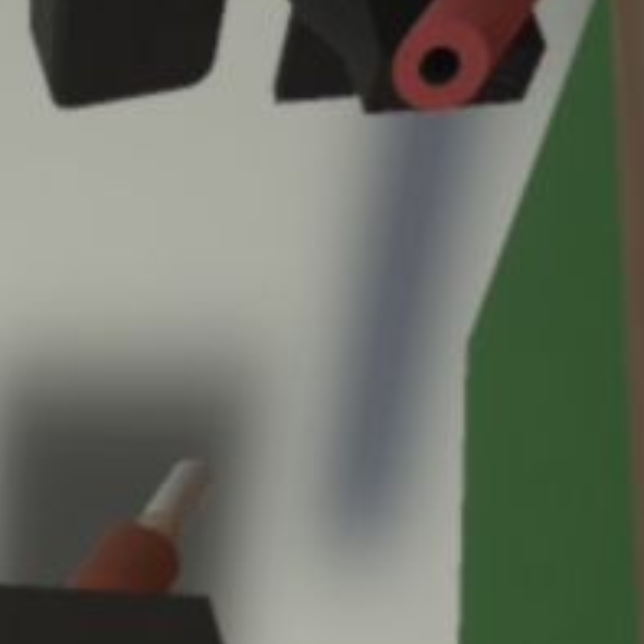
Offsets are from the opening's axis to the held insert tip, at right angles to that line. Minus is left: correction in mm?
-4 mm

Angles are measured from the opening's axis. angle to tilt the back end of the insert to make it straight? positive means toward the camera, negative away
-8°

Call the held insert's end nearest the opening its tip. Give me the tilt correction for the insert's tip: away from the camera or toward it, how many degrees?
Toward the camera, 8°

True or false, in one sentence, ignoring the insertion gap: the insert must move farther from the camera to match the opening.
True, it must move farther from the camera.

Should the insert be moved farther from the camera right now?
Yes
